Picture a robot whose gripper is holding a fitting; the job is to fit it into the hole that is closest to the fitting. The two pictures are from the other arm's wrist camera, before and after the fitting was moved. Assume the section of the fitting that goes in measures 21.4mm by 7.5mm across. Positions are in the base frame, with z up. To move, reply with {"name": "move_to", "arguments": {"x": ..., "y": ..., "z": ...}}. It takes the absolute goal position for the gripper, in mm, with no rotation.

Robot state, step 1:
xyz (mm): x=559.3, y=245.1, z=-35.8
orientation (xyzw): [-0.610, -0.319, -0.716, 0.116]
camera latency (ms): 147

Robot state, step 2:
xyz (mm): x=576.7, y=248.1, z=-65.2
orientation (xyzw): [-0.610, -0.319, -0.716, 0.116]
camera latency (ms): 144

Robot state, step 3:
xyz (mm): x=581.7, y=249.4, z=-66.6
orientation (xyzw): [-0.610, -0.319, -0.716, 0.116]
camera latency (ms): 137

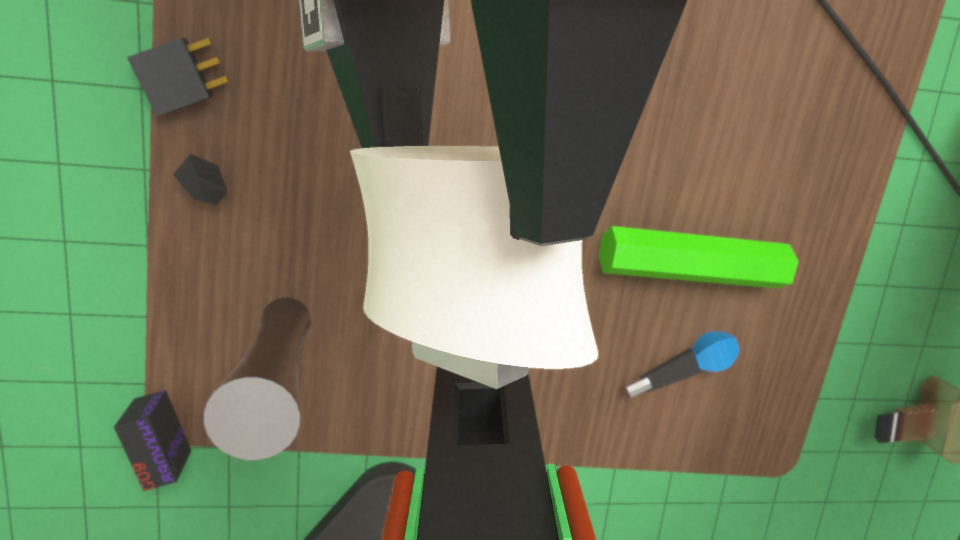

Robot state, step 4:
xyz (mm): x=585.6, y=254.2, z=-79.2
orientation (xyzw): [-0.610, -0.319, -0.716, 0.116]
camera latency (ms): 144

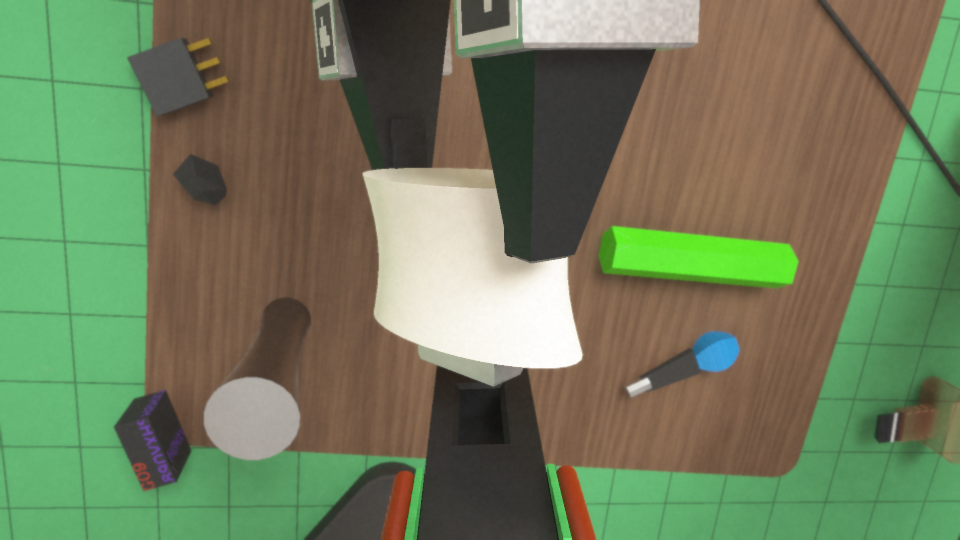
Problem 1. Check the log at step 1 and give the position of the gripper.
x=559.3, y=245.1, z=-35.8
